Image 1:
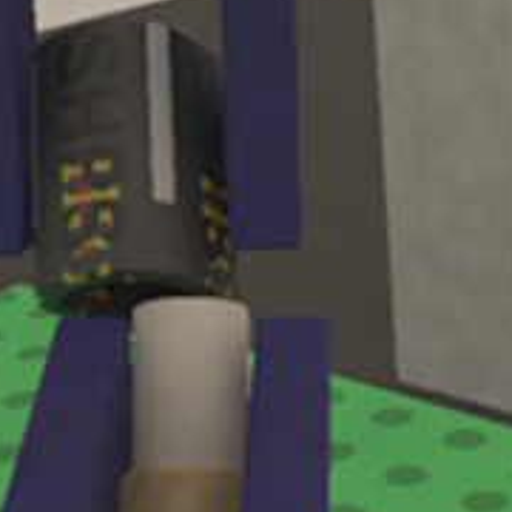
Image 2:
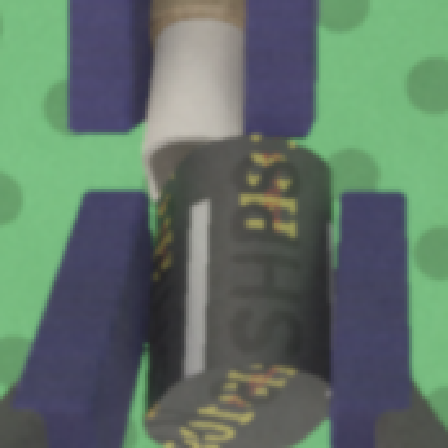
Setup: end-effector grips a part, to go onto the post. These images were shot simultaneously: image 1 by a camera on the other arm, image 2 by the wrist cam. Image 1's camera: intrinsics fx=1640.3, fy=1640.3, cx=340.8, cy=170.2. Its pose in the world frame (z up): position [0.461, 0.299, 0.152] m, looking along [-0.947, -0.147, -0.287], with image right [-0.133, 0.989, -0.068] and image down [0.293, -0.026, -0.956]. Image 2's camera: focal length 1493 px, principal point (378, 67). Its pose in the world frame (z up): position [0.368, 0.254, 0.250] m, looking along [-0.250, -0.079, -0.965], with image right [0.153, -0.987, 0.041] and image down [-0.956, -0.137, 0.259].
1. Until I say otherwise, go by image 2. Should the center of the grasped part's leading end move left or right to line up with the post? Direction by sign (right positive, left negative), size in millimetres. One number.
-5
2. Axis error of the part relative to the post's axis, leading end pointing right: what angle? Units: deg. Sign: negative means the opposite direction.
-3
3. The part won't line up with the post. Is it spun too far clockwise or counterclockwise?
It's spun 28° too far clockwise.
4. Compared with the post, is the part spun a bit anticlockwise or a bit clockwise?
clockwise
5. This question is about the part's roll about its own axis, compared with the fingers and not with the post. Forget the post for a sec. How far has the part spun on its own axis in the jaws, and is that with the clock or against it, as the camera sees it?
27 degrees with the clock
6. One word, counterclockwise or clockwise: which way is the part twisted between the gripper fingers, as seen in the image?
clockwise
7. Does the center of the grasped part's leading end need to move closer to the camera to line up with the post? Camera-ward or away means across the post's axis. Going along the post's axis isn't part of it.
no
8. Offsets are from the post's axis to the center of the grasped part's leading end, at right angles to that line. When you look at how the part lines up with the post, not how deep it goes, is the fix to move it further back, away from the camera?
Yes
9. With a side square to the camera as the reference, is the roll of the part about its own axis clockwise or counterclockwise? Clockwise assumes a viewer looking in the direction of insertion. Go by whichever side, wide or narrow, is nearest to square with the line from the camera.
clockwise
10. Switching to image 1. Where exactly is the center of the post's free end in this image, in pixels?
(192, 320)
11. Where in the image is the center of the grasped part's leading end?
(140, 306)
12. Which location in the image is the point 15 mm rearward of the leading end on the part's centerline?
(135, 168)
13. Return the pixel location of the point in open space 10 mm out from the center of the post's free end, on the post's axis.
(192, 226)
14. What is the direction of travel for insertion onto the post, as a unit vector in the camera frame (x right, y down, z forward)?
[0.03, 0.94, -0.34]
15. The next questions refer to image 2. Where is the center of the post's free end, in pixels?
(197, 179)
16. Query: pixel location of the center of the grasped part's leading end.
(243, 190)
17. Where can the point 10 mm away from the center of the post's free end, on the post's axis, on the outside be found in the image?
(190, 256)
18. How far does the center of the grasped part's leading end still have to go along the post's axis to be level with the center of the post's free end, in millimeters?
2 mm
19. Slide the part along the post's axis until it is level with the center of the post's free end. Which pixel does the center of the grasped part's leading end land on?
(244, 178)
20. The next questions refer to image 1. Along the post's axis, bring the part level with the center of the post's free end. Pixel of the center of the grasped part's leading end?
(139, 321)
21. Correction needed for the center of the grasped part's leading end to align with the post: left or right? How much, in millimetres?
5 mm right
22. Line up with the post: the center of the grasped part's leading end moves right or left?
right
